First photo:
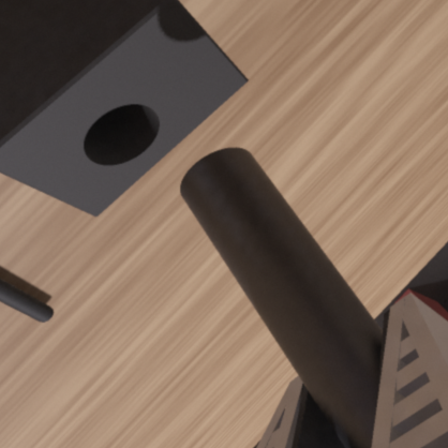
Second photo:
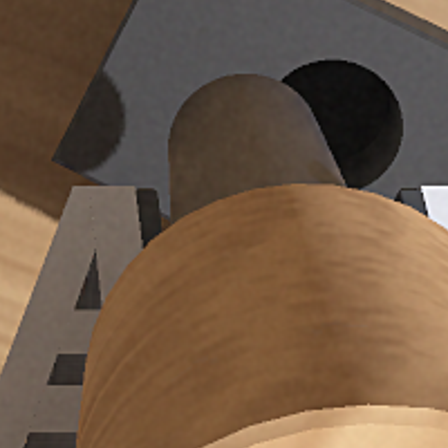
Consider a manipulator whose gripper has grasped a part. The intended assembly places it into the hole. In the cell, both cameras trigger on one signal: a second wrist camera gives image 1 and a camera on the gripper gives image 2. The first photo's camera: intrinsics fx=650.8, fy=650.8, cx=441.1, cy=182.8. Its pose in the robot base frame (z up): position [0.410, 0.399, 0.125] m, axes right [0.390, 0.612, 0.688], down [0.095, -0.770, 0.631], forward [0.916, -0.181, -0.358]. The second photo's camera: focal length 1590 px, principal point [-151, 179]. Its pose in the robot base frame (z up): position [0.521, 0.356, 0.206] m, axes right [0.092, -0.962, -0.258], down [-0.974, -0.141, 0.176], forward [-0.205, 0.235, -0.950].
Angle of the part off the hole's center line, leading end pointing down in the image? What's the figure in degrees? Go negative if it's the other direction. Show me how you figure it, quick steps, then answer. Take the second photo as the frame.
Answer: Leading end at [243, 146]
50 mm back along its center line: [286, 328]
If it were straight, that would be at [225, 271]
The difference has a component of 53.6 px down in the image
At about 15.64 px/mm, that's 53.6 / 15.64 = 3.4 mm
Its rear end leans asin(3.4 / 50) = 4° that way, so its leading end points up in the image
Answer: -4

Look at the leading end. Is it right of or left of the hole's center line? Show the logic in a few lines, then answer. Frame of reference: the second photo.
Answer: Leading end at [243, 146], hole at [330, 128]
Gap along the axis ≈ 22.6 mm
Pushed straight in, it lands at [248, 112]
Its miss has a component of 83.0 px left
Scale that way ≈ 9.89 px/mm
Offset = 83.0 / 9.89 = 8.4 mm
Answer: Left

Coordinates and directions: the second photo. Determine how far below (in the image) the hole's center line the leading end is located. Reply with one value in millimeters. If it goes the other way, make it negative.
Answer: -1.3
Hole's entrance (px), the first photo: [123, 135]
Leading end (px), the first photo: [218, 176]
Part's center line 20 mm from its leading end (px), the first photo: [277, 261]
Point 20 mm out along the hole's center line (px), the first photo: [181, 204]
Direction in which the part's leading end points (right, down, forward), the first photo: [-0.61, -0.69, 0.40]
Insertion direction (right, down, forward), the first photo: [-0.69, -0.63, 0.36]
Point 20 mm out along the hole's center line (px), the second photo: [336, 159]
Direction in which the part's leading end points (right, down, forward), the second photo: [0.18, -0.25, 0.95]
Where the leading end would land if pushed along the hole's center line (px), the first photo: [149, 100]
